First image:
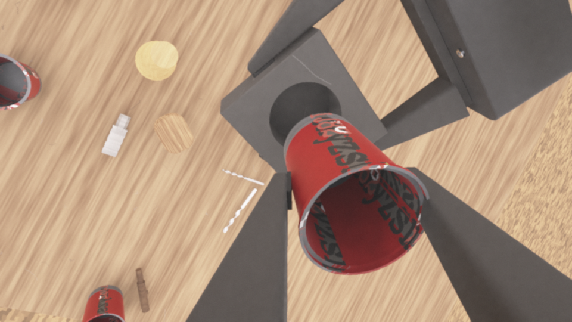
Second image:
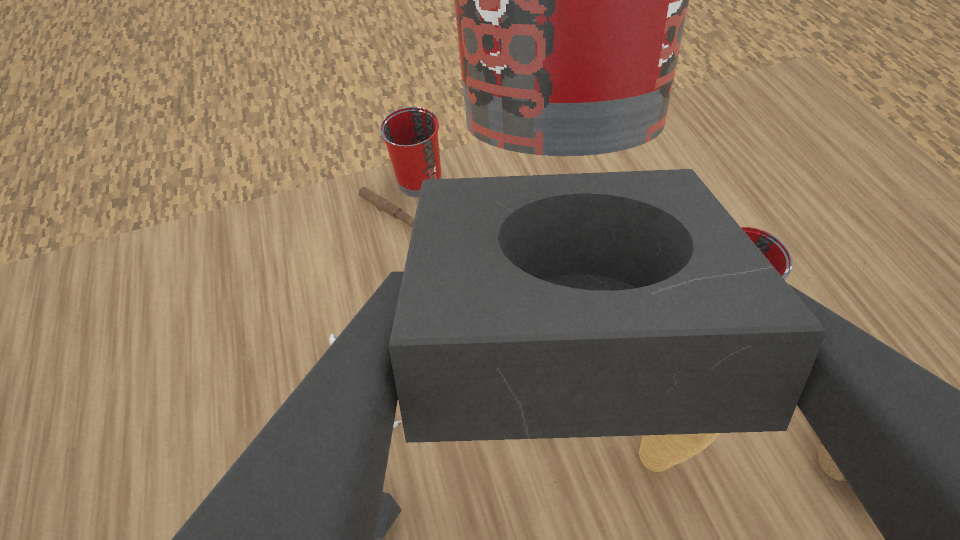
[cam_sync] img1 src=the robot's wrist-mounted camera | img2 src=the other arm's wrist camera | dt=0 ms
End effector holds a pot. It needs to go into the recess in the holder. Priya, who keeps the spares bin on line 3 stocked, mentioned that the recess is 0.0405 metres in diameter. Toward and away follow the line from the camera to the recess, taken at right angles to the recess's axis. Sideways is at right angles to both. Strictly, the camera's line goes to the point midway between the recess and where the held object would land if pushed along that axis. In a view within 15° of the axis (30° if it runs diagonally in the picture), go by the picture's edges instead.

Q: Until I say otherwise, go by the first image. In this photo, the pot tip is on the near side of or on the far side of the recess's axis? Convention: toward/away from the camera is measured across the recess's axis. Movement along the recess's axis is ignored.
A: Far side

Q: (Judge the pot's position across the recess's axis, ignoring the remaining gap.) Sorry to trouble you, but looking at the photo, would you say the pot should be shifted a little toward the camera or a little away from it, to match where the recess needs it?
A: toward

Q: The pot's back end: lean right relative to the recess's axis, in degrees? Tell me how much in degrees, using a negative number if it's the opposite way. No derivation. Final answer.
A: 0

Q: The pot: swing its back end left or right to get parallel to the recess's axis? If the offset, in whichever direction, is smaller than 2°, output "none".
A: none
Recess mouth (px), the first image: (305, 118)
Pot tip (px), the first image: (321, 149)
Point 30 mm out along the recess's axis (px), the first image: (319, 140)
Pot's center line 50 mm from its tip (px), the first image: (356, 208)
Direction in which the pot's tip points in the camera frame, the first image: [-0.15, -0.45, 0.88]
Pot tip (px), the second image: (563, 119)
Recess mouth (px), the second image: (593, 235)
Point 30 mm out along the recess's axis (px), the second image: (605, 92)
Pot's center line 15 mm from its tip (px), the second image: (567, 35)
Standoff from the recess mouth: 25 mm
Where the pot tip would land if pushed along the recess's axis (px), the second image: (558, 231)
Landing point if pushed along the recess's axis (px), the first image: (310, 130)

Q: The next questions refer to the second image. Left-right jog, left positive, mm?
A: -7 mm
